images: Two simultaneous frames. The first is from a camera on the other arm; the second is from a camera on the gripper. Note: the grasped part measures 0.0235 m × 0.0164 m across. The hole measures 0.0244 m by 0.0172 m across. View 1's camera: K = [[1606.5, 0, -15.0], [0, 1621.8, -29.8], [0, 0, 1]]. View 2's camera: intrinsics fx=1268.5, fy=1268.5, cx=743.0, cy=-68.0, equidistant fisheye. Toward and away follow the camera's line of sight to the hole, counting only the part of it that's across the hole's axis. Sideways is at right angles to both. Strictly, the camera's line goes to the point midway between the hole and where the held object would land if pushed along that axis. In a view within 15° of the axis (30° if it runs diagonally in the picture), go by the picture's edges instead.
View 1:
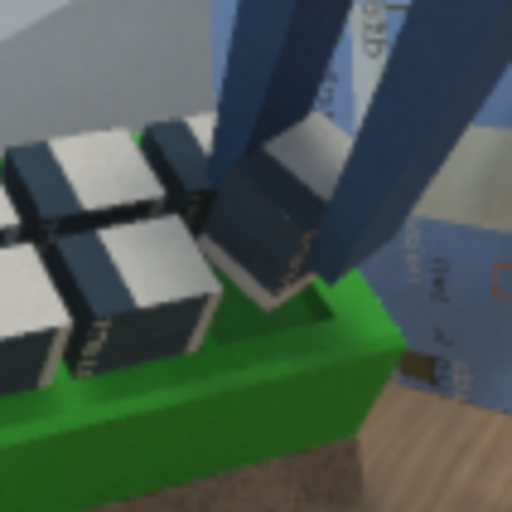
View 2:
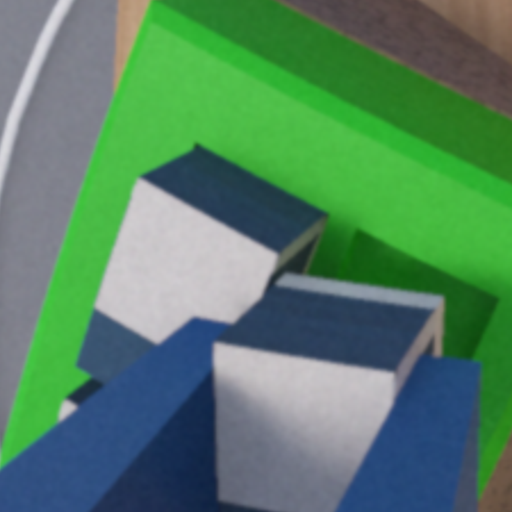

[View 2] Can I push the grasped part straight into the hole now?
No. Turn the grasped part 19.7° clockwise, as seen from its tail end. Then guide it straight in.
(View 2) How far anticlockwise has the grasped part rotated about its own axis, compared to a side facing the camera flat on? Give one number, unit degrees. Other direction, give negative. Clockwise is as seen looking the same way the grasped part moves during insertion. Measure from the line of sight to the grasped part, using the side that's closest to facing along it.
29.4
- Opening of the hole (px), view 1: (253, 292)
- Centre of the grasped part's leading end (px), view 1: (274, 249)
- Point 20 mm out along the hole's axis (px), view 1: (289, 216)
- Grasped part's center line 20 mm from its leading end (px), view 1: (312, 169)
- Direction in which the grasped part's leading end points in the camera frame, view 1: [-0.19, 0.75, 0.63]
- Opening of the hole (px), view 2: (387, 355)
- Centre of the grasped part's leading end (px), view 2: (361, 392)
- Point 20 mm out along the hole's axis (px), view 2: (337, 428)
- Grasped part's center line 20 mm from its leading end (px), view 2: (303, 476)
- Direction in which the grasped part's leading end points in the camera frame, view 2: [-0.02, -0.04, 1.00]
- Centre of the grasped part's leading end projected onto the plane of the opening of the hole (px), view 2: (388, 353)
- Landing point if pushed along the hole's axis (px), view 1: (255, 292)
